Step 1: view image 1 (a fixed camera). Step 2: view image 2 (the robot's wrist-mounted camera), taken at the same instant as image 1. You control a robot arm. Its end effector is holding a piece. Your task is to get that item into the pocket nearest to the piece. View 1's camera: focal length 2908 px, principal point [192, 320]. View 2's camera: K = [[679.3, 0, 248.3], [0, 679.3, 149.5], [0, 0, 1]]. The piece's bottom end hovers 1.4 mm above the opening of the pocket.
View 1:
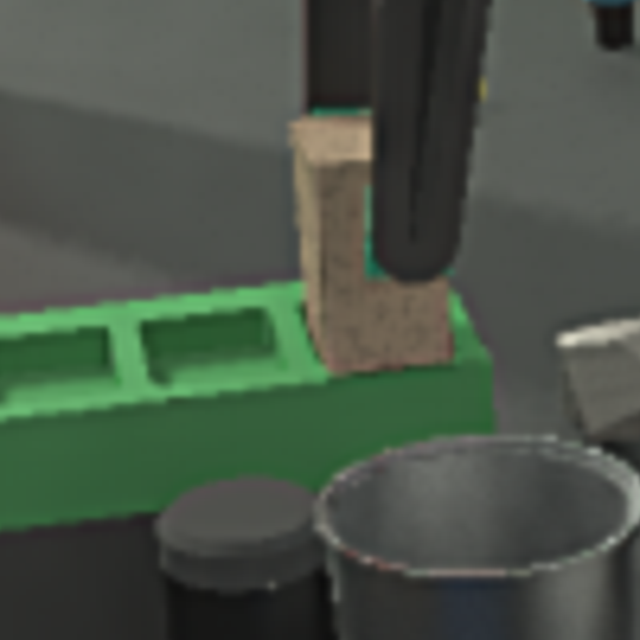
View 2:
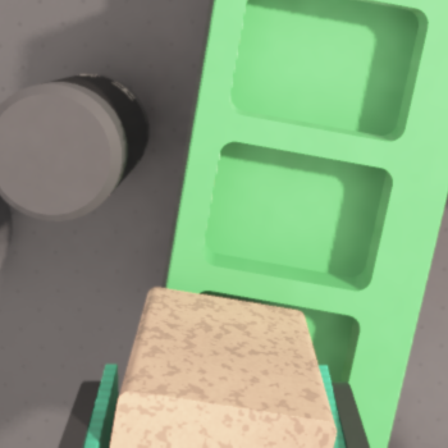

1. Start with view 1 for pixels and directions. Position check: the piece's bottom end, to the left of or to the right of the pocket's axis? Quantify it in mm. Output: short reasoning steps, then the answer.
Leading end at [379, 340], pocket at [374, 326]
Gap along the axis ≈ 1.4 mm
Pushed straight in, it lands at [379, 346]
Its miss has a component of 3.7 px to the right
Scale that way ≈ 5.21 px/mm
Offset = 3.7 / 5.21 = 0.7 mm
So: right, 0.7 mm
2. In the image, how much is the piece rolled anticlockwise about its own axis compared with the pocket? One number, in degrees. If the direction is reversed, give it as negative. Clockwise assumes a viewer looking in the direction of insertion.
-1
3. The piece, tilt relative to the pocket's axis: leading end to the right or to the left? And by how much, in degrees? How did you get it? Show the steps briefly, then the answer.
Leading end at [379, 340]
30 mm back along its center line: [367, 188]
If it were straight, that would be at [369, 191]
The difference has a component of 1.1 px to the left
At about 5.36 px/mm, that's 1.1 / 5.36 = 0.2 mm
Its back end leans asin(0.2 / 30) = 0° that way
So: 0°
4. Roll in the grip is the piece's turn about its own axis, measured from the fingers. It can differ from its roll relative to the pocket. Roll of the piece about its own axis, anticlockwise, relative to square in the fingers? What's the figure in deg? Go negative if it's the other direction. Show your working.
Across its leading end, its midline runs from [316, 347] to [441, 332]
Square in the fingers, that would run from [319, 350] to [438, 329]
So it's rolled about 9° clockwise
So: -9
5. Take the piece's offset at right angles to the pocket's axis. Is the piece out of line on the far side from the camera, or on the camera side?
On the camera side, 10.8 mm.
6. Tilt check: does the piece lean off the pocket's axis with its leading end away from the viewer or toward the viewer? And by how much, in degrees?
toward, 3°
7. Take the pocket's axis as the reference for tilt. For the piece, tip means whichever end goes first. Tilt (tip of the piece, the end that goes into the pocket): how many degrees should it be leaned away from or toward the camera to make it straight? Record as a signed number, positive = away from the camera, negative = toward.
3°
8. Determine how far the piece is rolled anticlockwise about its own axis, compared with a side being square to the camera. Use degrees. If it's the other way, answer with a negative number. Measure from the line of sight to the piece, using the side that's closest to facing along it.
7
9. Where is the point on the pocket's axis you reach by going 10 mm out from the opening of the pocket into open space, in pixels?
[371, 278]
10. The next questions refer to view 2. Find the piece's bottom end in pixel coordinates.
[218, 351]
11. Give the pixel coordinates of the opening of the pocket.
[268, 361]
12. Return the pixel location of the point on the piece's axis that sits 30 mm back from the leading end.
[216, 437]
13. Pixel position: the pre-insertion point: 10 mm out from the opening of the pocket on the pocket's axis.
[268, 385]
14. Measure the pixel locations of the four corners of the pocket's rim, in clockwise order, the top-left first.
[195, 287], [363, 317], [337, 431], [175, 403]
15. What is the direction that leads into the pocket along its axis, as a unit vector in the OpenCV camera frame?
[0.01, -0.17, 0.99]
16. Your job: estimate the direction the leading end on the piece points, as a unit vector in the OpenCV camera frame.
[-0.04, -0.18, 0.98]
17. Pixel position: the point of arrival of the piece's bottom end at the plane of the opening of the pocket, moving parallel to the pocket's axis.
[218, 348]
